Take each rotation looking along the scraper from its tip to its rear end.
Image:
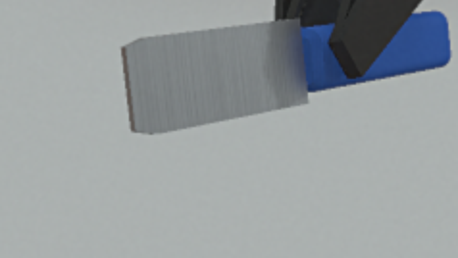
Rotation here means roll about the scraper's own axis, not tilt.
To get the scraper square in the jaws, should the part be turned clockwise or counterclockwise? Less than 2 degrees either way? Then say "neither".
Counterclockwise
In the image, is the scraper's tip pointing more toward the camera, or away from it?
Toward
